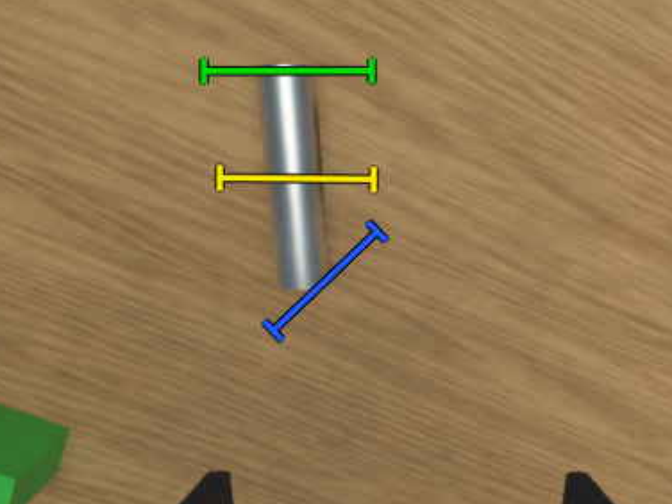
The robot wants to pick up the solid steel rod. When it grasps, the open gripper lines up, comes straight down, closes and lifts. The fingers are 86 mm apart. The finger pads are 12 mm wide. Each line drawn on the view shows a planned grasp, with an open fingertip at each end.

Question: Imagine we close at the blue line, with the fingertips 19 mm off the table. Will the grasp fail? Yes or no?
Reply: Yes
